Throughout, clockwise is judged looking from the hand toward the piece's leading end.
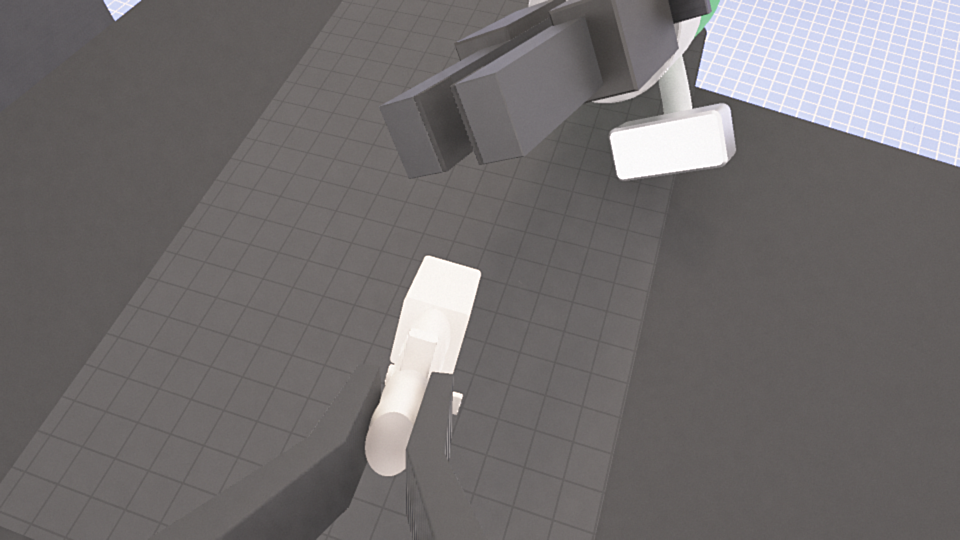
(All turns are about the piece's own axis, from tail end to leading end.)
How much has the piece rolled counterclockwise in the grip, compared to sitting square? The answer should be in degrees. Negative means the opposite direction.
-12
